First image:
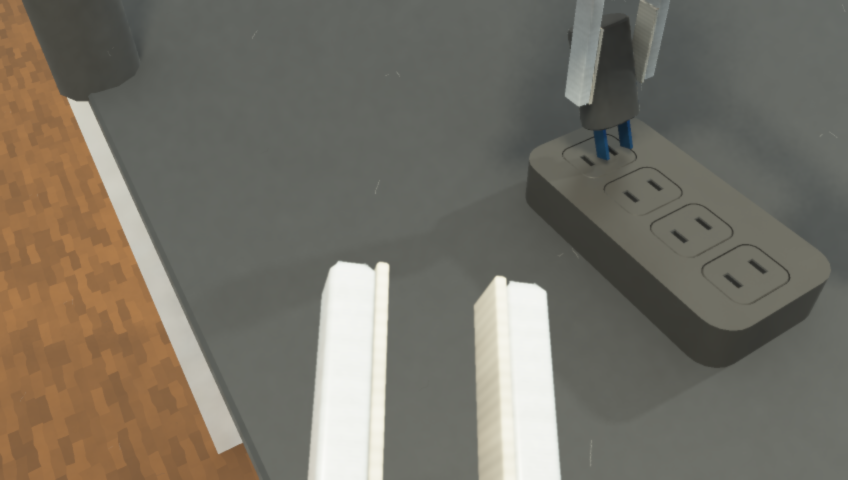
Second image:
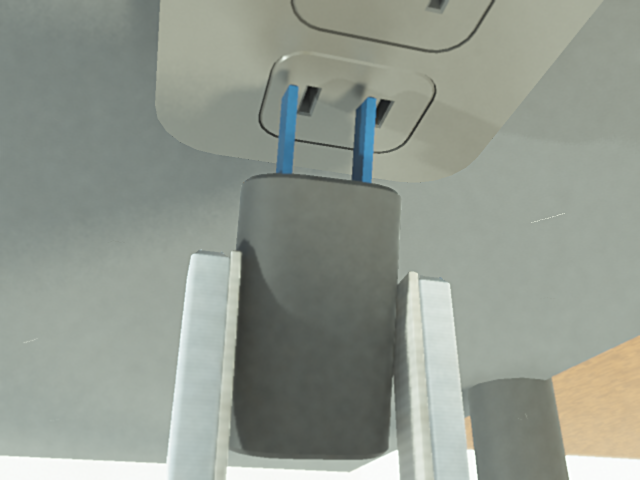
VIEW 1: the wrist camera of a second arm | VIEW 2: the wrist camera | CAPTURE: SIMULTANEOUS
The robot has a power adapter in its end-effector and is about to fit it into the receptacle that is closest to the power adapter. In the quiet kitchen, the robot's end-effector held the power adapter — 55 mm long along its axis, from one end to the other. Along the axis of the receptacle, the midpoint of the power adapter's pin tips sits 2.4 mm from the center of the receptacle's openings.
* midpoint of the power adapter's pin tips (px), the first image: [615, 153]
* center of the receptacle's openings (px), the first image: [599, 155]
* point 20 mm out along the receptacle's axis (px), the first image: [606, 116]
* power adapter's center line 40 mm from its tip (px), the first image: [602, 60]
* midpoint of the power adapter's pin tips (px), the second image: [328, 96]
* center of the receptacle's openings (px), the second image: [344, 107]
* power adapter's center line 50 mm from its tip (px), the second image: [307, 413]
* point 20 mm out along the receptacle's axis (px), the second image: [347, 207]
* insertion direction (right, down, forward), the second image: [0.00, -0.88, 0.48]
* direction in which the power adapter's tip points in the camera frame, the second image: [0.07, -0.99, 0.13]
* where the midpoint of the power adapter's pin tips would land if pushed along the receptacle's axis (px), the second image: [328, 85]
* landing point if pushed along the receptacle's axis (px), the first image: [614, 157]
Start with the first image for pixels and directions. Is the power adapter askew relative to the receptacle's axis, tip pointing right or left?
right
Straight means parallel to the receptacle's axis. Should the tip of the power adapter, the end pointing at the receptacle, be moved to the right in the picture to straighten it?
No
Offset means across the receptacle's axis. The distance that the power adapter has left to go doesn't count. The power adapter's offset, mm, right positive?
6.3 mm
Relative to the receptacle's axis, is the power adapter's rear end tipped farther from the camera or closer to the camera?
farther
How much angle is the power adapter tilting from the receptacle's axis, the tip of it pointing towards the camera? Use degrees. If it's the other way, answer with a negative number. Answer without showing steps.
14
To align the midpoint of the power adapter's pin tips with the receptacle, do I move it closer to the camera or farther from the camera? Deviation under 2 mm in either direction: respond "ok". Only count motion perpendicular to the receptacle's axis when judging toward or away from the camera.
ok
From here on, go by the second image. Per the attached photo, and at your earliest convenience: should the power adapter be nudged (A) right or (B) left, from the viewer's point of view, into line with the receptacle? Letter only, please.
A
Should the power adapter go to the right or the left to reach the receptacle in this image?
The right
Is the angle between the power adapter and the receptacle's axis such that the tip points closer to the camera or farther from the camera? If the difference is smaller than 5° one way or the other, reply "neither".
closer
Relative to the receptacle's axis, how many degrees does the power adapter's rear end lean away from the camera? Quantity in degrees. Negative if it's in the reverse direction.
21
